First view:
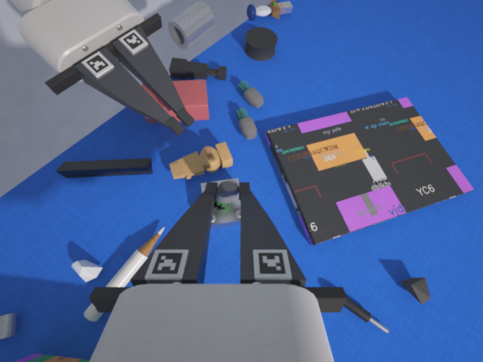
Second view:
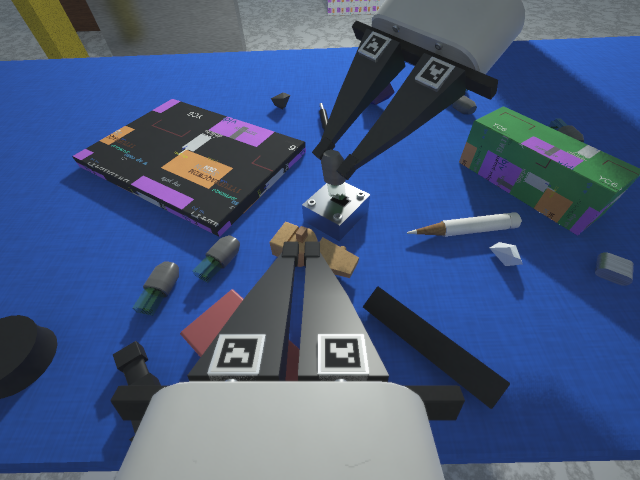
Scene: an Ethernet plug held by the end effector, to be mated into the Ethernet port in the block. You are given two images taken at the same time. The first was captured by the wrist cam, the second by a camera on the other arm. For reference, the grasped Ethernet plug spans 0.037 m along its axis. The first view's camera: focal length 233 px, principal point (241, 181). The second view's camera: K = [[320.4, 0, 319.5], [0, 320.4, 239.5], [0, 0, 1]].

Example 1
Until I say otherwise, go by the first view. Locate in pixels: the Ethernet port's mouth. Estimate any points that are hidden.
(219, 202)
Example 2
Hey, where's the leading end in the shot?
(223, 201)
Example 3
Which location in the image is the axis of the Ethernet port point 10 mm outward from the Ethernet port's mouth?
(219, 199)
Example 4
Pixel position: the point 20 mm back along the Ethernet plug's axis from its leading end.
(226, 193)
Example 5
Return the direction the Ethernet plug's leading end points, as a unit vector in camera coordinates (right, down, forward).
[-0.21, 0.40, 0.89]
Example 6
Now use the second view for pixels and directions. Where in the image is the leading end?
(337, 196)
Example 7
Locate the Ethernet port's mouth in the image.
(340, 200)
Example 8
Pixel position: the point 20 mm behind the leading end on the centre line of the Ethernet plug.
(334, 174)
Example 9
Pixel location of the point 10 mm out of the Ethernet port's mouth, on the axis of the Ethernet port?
(340, 190)
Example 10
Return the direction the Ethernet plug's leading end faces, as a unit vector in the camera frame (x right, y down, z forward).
[0.15, 0.70, 0.70]
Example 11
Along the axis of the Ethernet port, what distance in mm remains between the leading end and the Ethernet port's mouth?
3 mm
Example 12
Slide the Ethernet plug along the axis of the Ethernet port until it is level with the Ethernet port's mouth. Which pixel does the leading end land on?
(337, 198)
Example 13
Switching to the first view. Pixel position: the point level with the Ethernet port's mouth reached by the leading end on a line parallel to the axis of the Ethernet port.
(223, 202)
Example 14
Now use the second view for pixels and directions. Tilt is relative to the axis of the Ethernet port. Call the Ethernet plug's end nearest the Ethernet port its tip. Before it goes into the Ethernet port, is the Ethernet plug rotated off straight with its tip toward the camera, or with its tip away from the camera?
It's rotated with its tip toward the camera.
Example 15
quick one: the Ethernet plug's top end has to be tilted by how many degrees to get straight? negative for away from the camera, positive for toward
+5°
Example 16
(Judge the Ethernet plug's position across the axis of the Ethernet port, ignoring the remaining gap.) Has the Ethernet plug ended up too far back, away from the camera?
Yes
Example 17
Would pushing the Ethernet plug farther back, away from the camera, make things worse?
Yes
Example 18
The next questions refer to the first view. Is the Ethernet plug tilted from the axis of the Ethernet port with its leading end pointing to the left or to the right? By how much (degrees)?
left, 9°
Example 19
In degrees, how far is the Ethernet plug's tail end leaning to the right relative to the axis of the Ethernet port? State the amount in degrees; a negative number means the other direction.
9
